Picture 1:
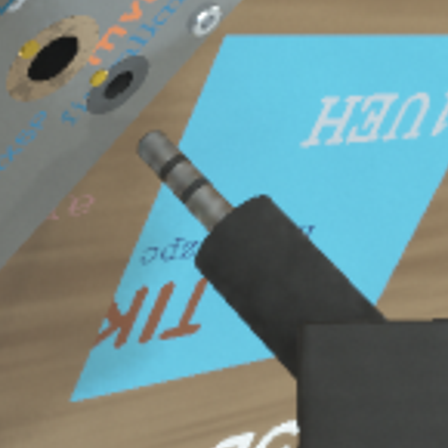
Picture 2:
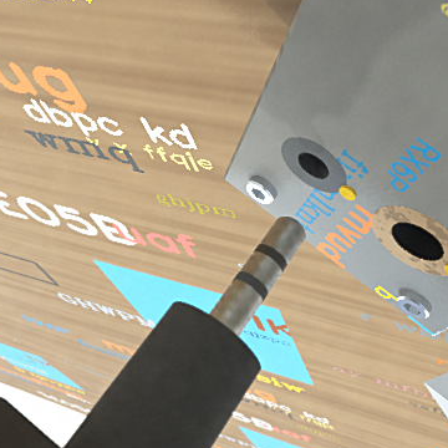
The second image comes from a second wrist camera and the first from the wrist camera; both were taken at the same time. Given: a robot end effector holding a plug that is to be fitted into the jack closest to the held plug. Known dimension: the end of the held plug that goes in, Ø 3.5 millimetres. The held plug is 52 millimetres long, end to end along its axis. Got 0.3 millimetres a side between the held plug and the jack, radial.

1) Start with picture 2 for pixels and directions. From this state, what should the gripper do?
Shift the plug 2.0 mm left and 1.2 mm away from the camera. Then slide it straight in.
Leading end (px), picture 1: (147, 139)
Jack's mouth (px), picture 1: (118, 85)
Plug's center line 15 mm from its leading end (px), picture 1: (239, 239)
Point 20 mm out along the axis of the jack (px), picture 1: (236, 212)
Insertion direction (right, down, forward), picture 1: [-0.66, -0.61, 0.43]
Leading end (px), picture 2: (294, 224)
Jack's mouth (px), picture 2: (313, 165)
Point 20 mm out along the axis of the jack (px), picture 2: (206, 308)
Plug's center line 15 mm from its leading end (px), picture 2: (209, 346)
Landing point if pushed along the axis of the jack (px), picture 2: (331, 171)
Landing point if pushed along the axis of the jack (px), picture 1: (101, 90)
